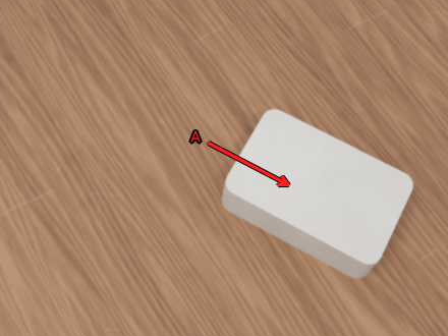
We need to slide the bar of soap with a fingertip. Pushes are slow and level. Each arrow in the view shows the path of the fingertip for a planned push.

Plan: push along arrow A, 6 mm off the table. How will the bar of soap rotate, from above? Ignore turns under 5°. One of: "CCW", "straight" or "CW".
straight
